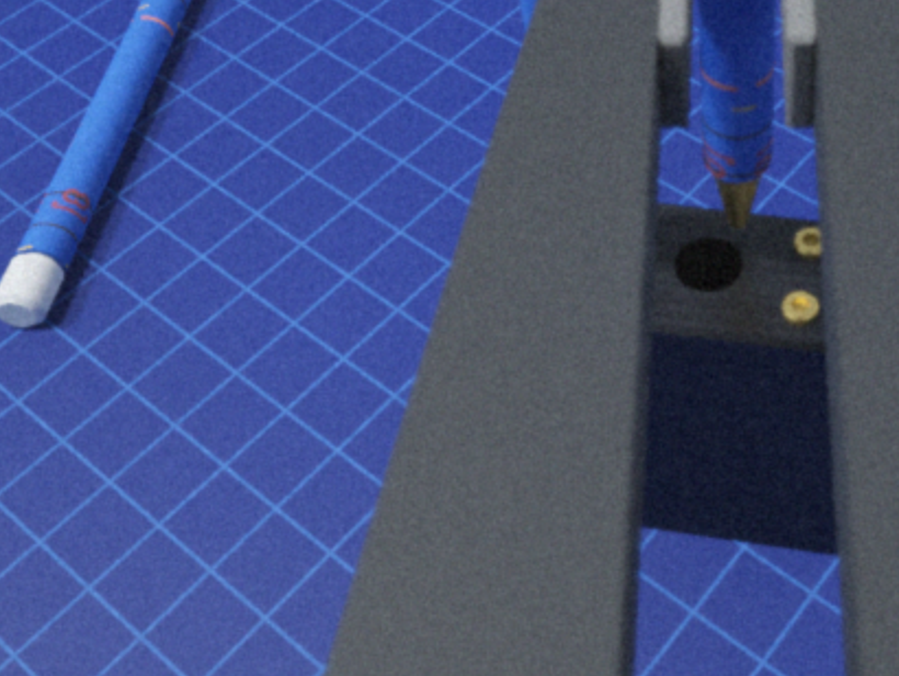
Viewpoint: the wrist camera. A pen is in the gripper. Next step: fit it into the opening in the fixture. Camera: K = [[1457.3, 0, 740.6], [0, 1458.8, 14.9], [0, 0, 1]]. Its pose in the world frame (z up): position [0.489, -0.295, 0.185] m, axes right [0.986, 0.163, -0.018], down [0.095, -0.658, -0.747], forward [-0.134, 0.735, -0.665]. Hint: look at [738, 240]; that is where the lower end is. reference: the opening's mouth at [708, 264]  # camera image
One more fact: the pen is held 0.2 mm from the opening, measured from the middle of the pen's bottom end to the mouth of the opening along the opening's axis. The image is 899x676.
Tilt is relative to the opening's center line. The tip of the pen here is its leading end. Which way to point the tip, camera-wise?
Toward the camera.
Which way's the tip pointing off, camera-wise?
Away from the camera.
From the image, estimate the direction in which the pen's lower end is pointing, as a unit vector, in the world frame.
[-0.03, 0.07, -1.00]
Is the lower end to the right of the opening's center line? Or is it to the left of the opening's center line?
right
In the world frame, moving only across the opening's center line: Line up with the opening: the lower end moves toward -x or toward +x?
-x
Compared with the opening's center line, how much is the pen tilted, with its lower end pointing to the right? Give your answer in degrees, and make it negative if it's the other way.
-1
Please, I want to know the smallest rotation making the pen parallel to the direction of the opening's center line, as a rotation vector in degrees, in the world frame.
[-4, -2, 0]
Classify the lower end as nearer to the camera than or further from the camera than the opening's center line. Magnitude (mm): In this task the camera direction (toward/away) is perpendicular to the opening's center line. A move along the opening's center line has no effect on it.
further, 3 mm
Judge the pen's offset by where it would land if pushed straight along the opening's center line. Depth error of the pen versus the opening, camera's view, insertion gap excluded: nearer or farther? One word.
farther
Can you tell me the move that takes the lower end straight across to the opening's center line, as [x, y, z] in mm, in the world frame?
[-3.0, -4.0, 0.0]
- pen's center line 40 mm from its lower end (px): [737, 10]
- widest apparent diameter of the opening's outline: 69 px
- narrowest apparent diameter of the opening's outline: 54 px
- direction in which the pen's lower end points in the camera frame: [0.00, 0.70, 0.72]
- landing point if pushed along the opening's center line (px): [738, 241]
